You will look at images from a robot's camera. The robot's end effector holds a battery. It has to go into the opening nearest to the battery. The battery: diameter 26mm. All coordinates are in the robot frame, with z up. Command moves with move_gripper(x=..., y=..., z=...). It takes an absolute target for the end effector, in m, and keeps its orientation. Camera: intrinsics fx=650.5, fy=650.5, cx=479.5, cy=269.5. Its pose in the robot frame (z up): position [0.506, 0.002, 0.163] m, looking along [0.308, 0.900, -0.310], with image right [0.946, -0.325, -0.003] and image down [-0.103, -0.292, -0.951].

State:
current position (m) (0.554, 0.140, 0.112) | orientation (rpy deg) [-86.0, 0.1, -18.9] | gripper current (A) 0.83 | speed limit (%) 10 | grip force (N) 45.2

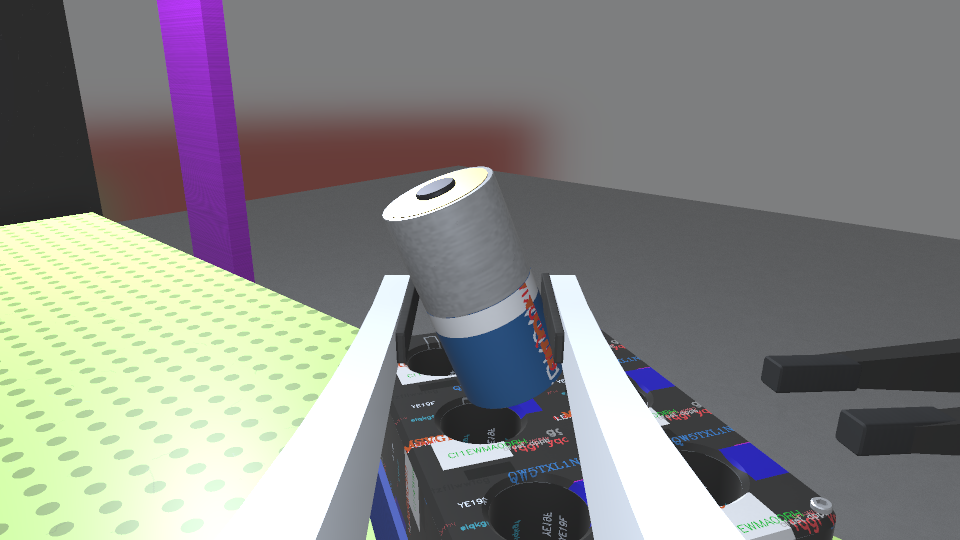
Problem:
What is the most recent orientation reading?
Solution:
[-86.0, 0.1, -18.9]

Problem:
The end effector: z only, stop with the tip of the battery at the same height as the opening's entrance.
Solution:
move_gripper(x=0.554, y=0.140, z=0.073)
